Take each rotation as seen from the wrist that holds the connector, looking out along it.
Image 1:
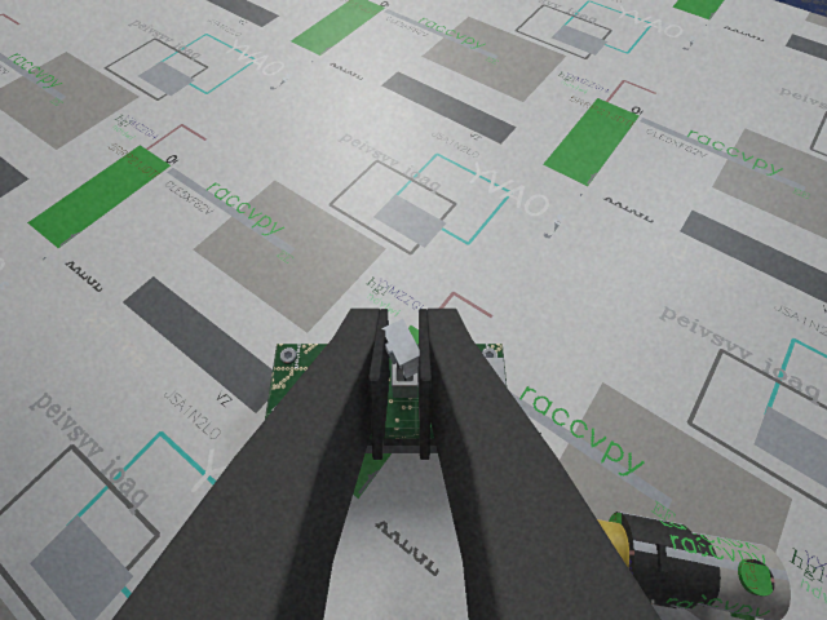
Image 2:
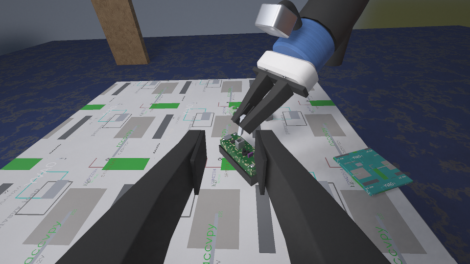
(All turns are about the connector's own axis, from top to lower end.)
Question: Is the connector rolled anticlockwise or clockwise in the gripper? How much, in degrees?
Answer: 26° anticlockwise
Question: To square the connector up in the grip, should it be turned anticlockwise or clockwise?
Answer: clockwise
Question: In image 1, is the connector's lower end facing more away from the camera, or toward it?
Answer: away
